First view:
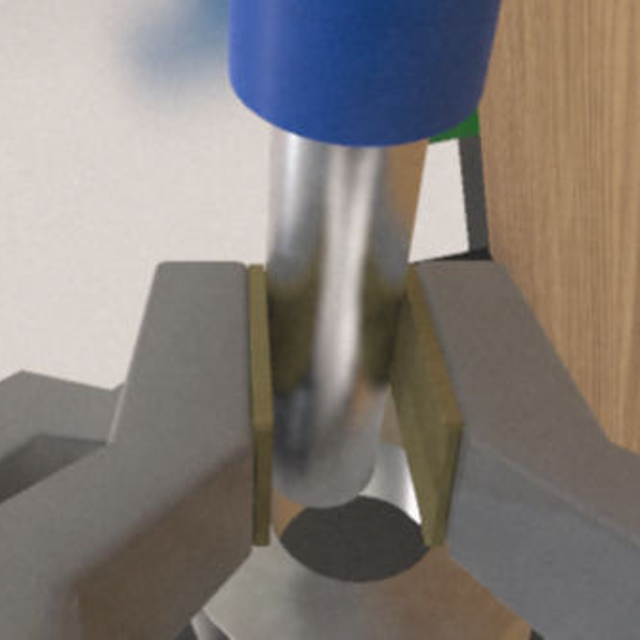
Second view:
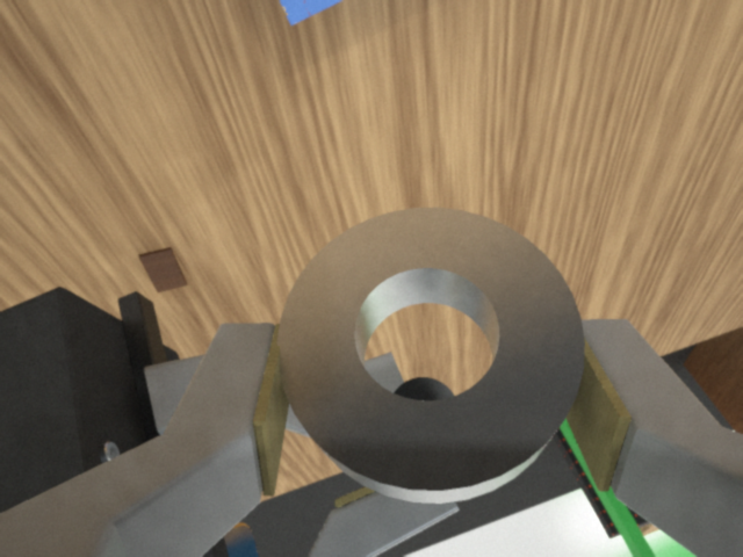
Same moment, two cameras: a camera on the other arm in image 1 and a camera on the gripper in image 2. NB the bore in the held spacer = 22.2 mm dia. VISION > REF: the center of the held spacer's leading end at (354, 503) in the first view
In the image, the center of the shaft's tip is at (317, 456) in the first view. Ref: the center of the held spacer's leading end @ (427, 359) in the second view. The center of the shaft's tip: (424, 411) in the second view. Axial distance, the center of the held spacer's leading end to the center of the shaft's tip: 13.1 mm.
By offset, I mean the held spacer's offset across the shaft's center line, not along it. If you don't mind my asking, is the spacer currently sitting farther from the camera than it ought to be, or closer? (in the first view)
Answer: farther
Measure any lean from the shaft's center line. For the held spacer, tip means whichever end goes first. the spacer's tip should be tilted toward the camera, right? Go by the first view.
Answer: yes
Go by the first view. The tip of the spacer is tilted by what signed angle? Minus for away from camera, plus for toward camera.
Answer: -4°
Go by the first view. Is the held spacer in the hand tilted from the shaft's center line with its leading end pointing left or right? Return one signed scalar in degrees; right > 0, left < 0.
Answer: -6
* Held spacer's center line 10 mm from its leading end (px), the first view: (355, 550)
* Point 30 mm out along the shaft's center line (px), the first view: (304, 585)
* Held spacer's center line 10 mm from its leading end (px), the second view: (426, 337)
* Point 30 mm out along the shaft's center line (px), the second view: (441, 363)
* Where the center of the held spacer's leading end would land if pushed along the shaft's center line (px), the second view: (421, 380)
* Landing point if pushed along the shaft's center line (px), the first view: (363, 441)
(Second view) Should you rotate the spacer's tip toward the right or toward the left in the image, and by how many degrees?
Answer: Toward the left, 7°
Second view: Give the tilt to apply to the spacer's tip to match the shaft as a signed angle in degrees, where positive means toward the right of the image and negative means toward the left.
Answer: -7°
